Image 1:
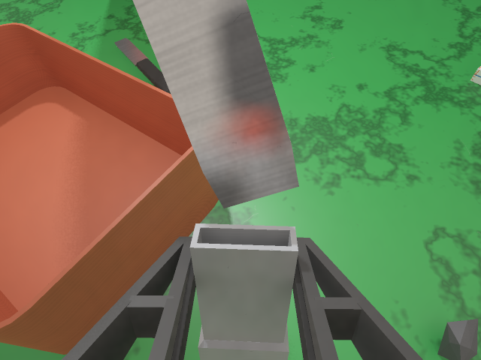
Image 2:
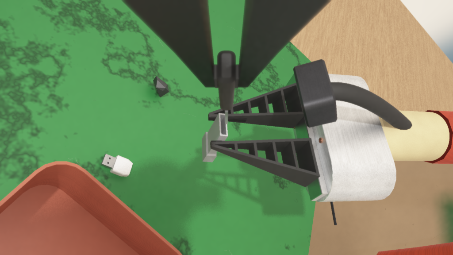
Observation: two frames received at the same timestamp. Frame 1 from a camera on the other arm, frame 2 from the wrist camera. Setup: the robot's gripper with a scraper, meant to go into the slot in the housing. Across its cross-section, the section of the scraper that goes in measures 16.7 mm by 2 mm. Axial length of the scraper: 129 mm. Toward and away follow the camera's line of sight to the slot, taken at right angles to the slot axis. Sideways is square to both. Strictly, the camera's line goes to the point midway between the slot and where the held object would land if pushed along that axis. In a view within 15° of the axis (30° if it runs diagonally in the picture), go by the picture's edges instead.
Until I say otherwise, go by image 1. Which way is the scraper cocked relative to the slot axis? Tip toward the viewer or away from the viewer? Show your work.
If it were straight, the scraper would be seen about 50° from end-on
It's seen about 70° from end-on
Its rear end leans 70 - 50 = 20° away from the viewer, so its tip points toward the viewer
Final answer: Toward
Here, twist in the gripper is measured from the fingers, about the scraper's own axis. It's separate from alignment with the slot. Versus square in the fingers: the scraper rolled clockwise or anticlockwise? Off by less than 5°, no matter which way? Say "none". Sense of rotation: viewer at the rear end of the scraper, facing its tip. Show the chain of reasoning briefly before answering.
Across its tip, its midline runs from (224, 207) to (298, 185)
Square in the fingers, that would run from (224, 207) to (298, 185)
So it's rolled about 0°
Final answer: none
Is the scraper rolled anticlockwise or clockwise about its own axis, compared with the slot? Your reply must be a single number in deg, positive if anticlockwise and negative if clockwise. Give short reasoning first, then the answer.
Across its tip, its midline runs from (224, 207) to (298, 185)
Matched to the slot, that would run from (224, 207) to (298, 185)
So it's rolled about 0°
Final answer: 0
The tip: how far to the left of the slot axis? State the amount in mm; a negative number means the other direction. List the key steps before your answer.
Tip at (260, 196), slot at (244, 236)
Gap along the axis ≈ 10.5 mm
Pushed straight in, it lands at (258, 235)
Its miss has a component of 14.4 px to the right
Scale that way ≈ 4.83 px/mm
Offset = 14.4 / 4.83 = 3.0 mm
Final answer: -3.0
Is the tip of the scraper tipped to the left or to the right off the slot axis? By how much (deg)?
20° right
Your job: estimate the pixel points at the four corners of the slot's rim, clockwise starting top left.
(200, 227), (289, 230), (291, 246), (196, 243)
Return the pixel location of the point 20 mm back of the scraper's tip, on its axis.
(222, 92)
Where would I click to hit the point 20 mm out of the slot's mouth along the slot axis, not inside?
(244, 154)
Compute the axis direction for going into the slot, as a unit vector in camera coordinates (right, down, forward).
[0.00, 0.81, 0.59]
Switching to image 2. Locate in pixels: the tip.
(226, 115)
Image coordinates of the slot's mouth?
(223, 124)
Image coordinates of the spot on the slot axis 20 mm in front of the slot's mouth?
(230, 112)
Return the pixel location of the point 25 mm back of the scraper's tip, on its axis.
(226, 109)
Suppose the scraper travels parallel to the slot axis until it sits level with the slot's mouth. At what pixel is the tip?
(222, 121)
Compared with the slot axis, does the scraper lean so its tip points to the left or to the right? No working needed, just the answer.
Right
